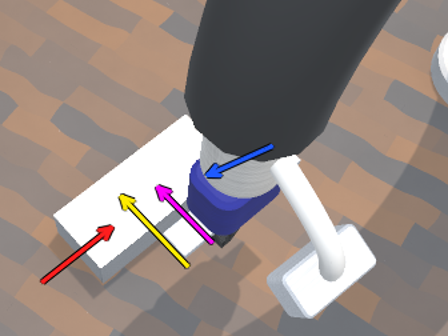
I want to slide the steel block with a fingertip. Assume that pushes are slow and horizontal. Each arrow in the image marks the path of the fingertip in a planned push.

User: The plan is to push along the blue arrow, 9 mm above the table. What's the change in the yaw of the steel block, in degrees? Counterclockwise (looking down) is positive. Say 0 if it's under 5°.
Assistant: 0
